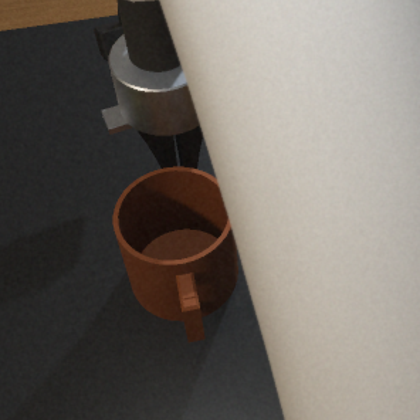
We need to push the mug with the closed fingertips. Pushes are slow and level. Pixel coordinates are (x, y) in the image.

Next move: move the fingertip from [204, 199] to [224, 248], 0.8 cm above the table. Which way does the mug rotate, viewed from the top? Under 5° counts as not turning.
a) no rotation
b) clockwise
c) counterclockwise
b
